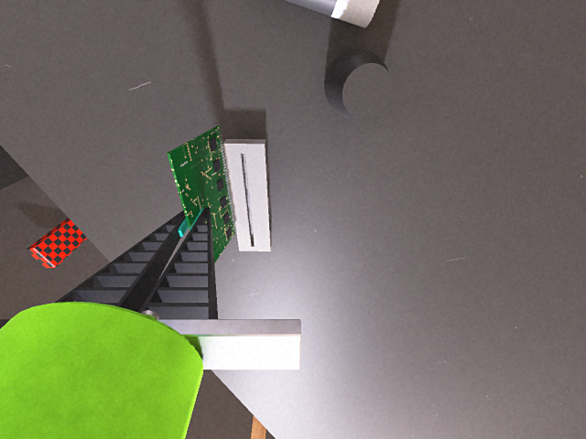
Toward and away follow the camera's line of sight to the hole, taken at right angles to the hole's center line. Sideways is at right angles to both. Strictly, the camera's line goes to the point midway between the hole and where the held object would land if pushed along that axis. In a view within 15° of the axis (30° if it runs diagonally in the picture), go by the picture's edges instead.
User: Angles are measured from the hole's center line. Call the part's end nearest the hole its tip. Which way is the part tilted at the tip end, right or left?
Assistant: Right
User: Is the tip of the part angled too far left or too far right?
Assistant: Too far right
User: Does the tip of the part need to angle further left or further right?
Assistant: Further left
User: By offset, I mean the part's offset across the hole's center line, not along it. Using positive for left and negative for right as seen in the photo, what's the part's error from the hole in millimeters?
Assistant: +19.6 mm
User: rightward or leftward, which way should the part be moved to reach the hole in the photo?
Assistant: rightward
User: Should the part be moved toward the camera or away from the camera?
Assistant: away from the camera
